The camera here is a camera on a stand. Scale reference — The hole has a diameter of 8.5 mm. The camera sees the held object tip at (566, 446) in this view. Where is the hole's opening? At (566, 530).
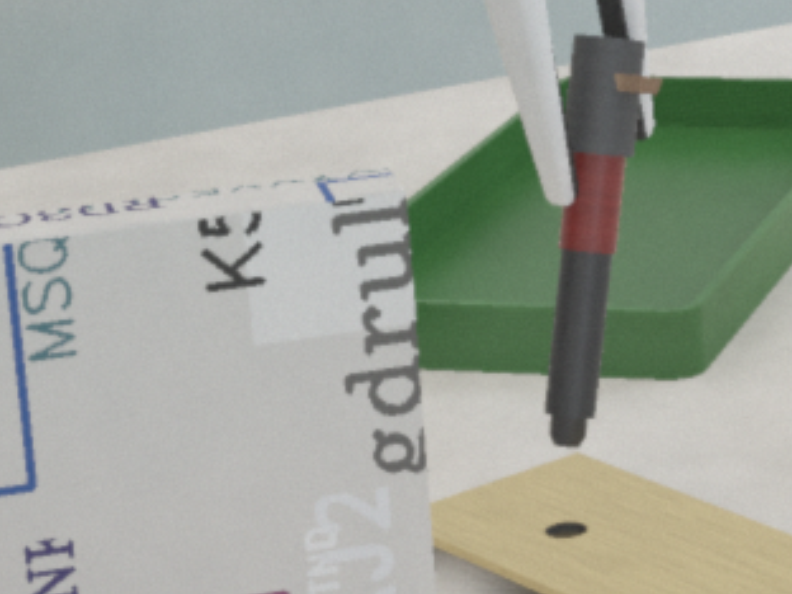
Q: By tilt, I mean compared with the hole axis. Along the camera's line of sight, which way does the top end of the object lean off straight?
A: Away from the camera
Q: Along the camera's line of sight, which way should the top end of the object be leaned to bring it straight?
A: Toward the camera
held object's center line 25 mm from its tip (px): (579, 319)
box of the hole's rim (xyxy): [545, 521, 587, 538]
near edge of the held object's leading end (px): (567, 447)
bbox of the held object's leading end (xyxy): [553, 444, 579, 447]
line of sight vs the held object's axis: 84 degrees
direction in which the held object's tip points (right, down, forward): [-0.10, 0.99, -0.04]
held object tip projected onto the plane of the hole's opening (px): (572, 536)
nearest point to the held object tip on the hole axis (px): (560, 439)
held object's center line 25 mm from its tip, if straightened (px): (558, 325)
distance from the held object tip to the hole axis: 3.9 mm
